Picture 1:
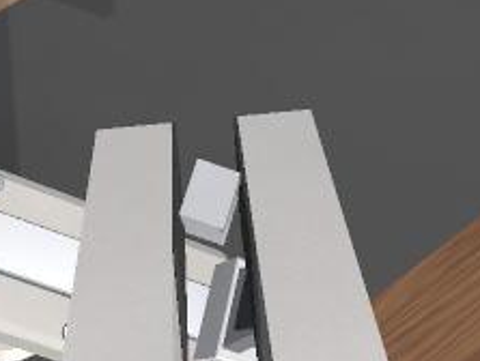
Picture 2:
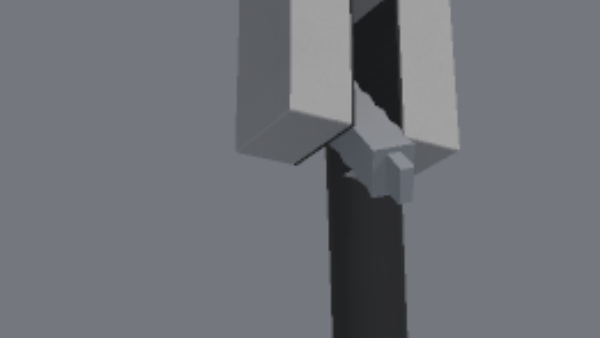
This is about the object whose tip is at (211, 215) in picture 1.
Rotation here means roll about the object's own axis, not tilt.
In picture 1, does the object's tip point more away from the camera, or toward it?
away
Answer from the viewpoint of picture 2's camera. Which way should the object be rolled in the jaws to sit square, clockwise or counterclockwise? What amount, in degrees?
clockwise, 23.4°
